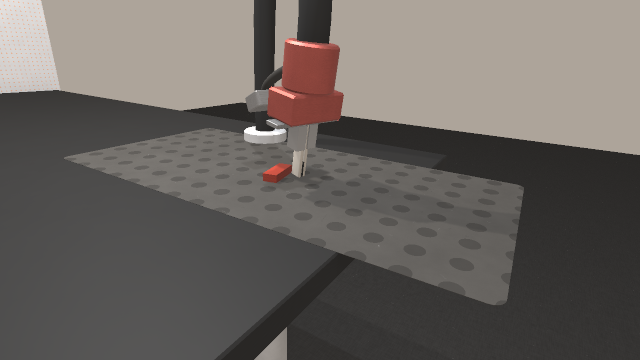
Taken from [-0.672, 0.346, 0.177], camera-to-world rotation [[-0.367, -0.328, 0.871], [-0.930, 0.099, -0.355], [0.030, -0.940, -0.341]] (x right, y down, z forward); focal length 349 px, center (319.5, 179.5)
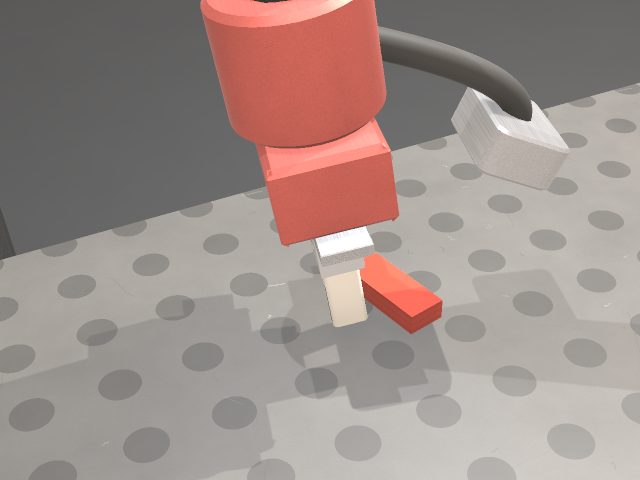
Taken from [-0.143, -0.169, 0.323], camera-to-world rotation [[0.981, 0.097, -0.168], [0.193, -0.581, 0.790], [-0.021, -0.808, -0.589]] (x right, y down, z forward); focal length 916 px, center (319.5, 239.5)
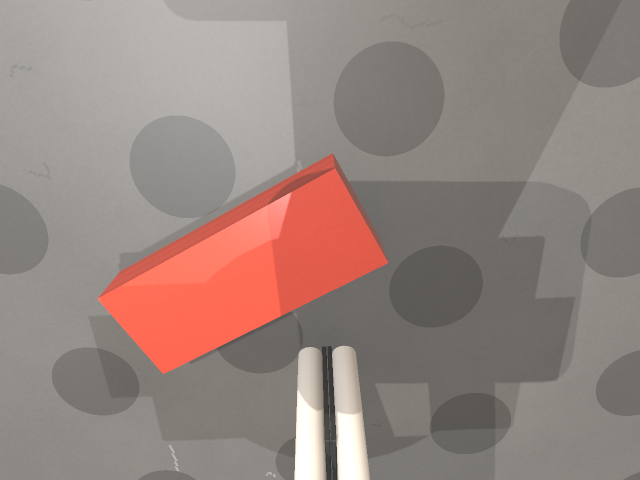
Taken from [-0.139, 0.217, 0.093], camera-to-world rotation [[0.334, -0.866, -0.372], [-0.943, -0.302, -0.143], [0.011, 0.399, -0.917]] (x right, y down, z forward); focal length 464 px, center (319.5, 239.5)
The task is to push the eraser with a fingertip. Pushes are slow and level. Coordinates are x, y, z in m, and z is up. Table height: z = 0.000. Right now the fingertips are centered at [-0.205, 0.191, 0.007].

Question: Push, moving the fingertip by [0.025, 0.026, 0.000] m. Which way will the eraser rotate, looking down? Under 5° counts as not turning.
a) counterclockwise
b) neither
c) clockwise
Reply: a

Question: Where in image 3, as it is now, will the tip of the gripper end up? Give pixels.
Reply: [247, 247]

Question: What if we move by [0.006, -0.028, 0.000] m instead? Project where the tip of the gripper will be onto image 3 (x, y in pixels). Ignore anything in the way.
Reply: [447, 388]
